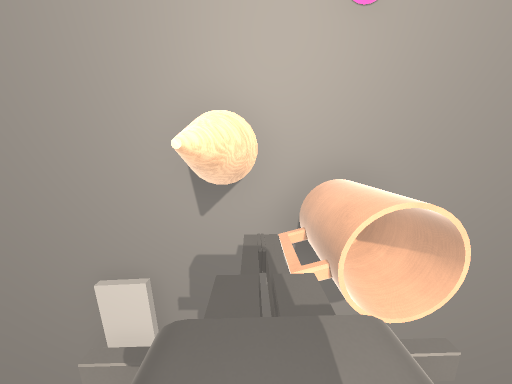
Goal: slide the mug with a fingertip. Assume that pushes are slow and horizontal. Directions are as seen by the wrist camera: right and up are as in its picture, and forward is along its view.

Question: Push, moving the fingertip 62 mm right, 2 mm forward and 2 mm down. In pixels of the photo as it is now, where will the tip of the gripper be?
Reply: (338, 245)

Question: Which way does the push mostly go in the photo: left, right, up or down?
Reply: right

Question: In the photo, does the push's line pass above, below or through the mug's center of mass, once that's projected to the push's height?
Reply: Through it

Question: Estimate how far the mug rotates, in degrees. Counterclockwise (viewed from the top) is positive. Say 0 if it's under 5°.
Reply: 0

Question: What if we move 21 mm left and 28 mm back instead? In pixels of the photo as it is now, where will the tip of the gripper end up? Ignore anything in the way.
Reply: (228, 254)

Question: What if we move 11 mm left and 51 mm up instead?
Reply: (246, 178)

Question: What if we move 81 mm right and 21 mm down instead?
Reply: (363, 270)

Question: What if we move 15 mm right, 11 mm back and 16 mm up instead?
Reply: (281, 224)

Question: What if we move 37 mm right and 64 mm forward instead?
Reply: (292, 228)

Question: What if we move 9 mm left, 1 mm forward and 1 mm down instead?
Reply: (249, 244)

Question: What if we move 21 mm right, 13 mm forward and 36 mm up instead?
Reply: (285, 196)
